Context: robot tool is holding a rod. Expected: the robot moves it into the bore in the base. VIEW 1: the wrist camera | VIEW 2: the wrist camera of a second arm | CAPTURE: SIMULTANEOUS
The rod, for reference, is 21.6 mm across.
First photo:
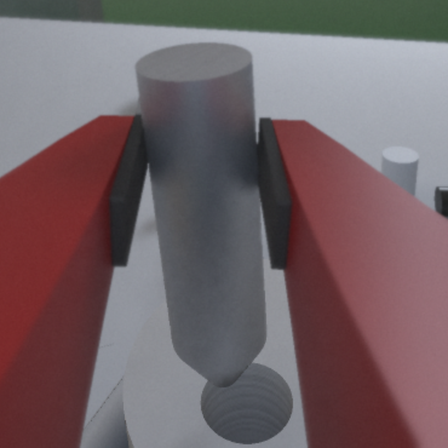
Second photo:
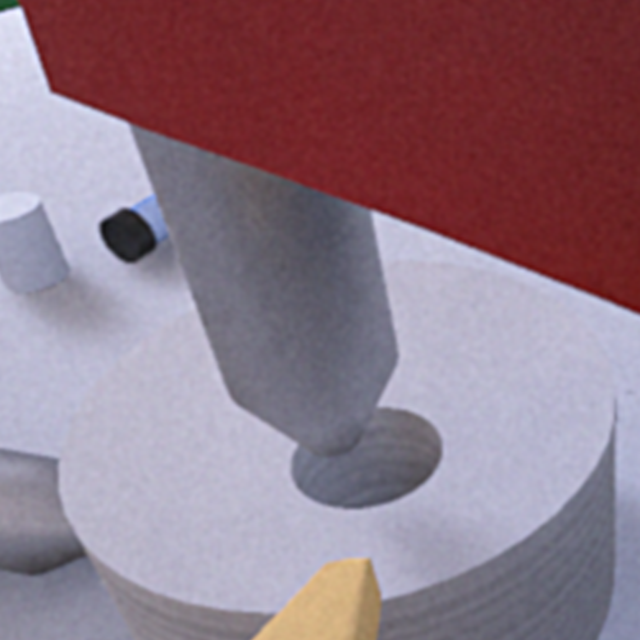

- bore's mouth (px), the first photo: (246, 400)
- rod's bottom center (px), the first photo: (223, 374)
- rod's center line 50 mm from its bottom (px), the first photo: (206, 190)
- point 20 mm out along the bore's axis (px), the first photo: (244, 334)
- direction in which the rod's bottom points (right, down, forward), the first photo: [0.07, 0.93, 0.36]
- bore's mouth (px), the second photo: (367, 454)
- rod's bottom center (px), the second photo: (334, 439)
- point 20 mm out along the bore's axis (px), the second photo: (340, 339)
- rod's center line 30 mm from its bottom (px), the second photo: (279, 243)
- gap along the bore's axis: 7.1 mm
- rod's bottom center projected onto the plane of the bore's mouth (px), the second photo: (344, 477)
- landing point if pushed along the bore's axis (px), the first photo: (224, 396)
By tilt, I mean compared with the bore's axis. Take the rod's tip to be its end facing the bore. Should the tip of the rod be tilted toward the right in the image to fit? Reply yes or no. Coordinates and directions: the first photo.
no
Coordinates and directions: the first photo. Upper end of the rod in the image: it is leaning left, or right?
left
